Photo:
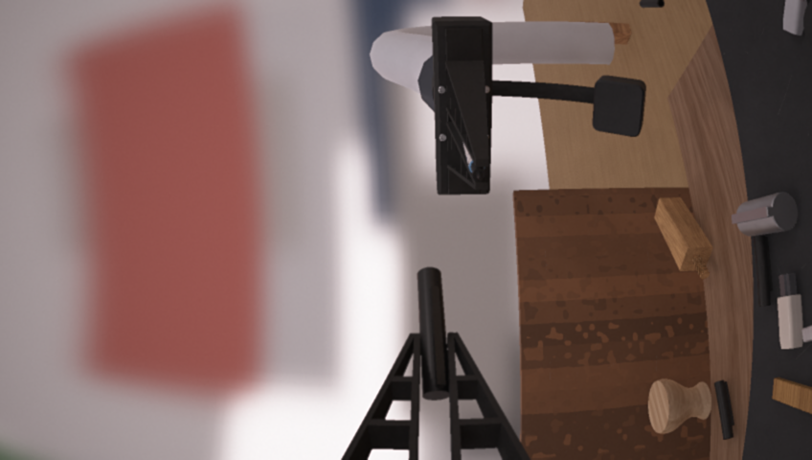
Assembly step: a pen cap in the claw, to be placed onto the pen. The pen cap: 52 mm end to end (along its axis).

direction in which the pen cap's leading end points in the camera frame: [-0.02, -0.76, 0.65]
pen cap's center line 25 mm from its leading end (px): (432, 328)
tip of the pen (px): (480, 178)
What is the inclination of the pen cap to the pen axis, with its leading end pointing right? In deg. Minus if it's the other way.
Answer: -0.3
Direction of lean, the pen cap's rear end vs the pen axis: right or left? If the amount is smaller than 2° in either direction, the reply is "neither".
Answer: neither
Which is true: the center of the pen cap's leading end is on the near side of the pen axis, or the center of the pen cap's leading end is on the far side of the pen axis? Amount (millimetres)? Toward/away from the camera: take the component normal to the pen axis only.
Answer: 20.0 mm to the far side
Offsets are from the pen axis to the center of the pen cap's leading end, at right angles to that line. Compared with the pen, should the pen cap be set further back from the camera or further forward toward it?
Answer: Further forward
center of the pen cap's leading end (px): (429, 273)
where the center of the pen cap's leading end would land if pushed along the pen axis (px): (428, 223)
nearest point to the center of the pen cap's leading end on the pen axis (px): (491, 222)
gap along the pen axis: 41.3 mm
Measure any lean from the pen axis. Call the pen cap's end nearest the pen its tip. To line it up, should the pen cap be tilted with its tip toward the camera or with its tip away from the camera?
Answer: Tilt it 19.8° with its tip away from the camera.
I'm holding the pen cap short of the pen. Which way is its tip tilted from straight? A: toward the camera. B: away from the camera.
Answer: A
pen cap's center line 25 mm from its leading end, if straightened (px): (429, 313)
